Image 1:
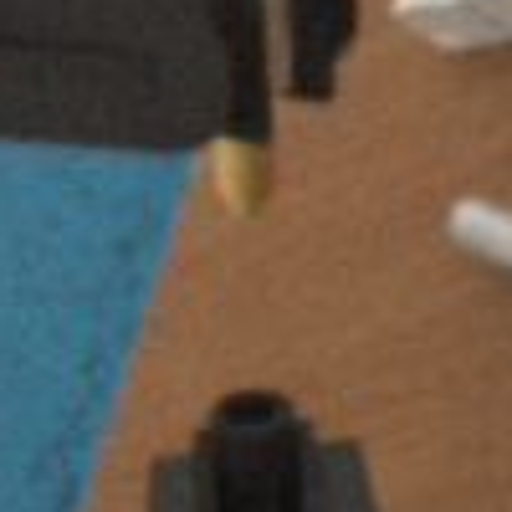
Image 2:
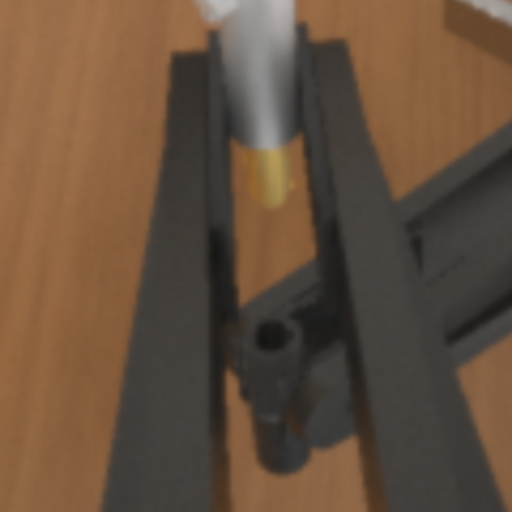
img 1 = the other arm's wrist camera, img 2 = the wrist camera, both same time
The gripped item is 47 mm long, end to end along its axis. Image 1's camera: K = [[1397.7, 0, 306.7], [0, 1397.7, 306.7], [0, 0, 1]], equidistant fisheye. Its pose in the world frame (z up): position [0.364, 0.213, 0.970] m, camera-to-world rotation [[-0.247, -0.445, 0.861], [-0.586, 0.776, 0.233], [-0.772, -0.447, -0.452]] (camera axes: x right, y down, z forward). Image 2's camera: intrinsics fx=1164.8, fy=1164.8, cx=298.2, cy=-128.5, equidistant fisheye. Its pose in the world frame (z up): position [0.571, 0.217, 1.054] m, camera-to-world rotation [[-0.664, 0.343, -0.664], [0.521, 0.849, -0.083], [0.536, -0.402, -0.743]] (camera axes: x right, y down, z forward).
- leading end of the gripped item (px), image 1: (249, 212)
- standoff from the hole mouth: 24 mm
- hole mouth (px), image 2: (271, 335)
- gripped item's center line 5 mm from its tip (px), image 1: (246, 164)
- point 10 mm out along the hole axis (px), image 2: (267, 289)
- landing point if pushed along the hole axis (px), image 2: (281, 321)
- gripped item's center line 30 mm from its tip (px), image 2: (256, 18)
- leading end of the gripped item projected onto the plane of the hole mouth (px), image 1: (266, 423)
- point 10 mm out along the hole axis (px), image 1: (244, 326)
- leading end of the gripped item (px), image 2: (271, 203)
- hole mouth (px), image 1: (251, 408)
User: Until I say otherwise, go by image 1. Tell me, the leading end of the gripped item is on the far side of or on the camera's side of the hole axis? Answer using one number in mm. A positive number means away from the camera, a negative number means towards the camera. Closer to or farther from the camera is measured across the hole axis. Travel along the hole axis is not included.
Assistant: -3
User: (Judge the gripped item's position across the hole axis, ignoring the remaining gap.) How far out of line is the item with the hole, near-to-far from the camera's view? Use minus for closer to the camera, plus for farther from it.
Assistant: -3 mm
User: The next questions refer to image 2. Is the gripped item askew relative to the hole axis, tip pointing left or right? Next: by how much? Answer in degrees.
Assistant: 0°
